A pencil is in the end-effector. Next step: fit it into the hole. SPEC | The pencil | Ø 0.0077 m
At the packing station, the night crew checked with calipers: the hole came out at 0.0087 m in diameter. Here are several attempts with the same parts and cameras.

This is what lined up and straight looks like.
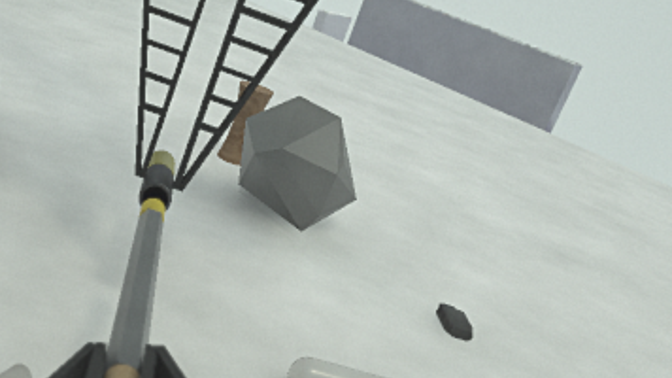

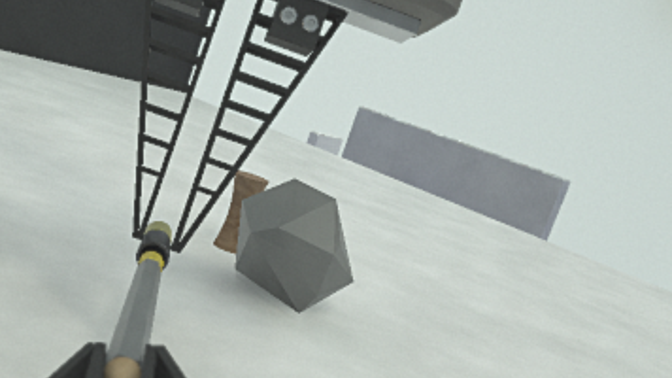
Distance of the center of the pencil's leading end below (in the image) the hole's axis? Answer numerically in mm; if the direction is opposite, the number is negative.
0
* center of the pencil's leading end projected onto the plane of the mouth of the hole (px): (152, 257)
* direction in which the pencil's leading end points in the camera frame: [-0.05, -0.09, 0.99]

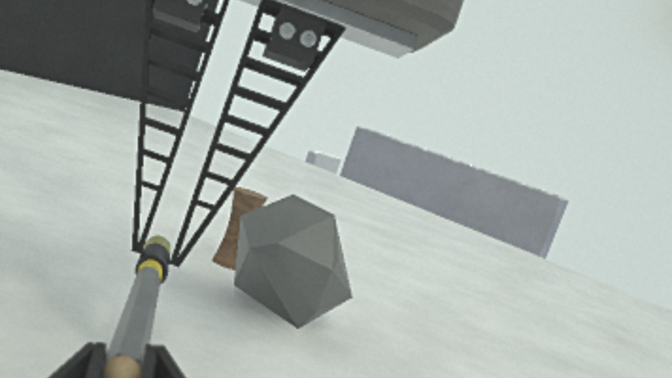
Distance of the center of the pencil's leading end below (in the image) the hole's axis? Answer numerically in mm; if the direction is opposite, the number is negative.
-1
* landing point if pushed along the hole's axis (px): (151, 266)
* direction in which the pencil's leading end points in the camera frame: [-0.05, -0.07, 1.00]

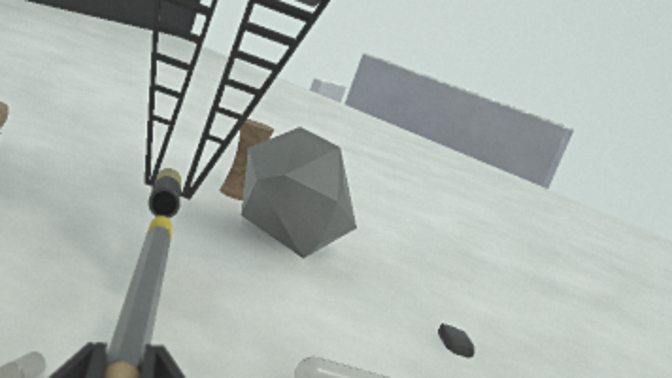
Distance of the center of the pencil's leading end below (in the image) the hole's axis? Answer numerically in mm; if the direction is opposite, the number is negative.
4
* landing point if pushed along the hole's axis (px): (163, 215)
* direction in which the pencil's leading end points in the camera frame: [-0.02, -0.19, 0.98]

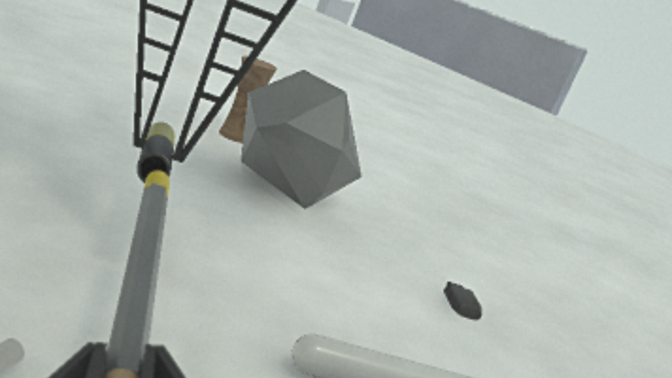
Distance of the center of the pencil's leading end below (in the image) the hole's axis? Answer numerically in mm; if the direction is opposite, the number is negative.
3
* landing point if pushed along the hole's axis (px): (158, 177)
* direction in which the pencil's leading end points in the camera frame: [-0.02, -0.31, 0.95]

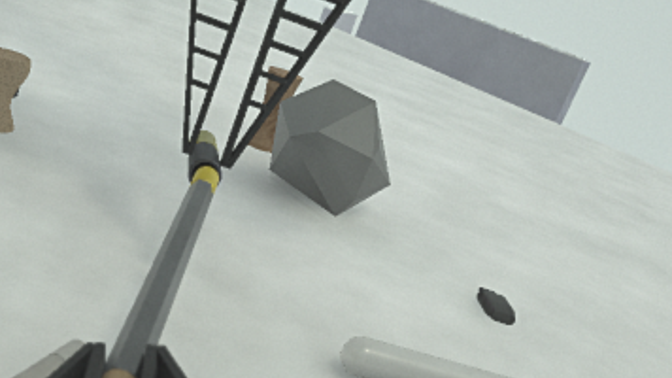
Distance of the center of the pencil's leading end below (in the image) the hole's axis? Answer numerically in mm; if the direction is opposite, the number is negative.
-2
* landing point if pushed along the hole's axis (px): (206, 169)
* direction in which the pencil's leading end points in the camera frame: [0.10, -0.32, 0.94]

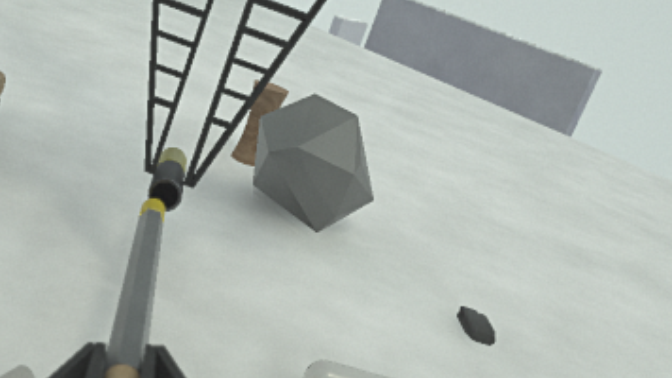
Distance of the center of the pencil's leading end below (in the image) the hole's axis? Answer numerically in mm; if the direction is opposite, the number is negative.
4
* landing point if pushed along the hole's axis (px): (154, 206)
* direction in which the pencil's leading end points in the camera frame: [-0.04, -0.24, 0.97]

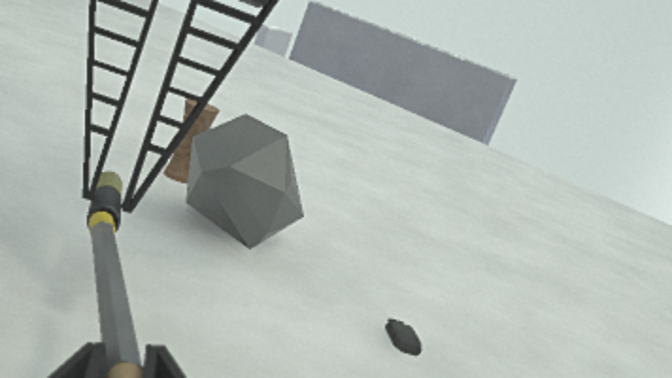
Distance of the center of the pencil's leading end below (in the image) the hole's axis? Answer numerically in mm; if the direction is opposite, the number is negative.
-2
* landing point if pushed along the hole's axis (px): (102, 214)
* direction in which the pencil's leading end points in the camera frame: [-0.17, -0.20, 0.96]
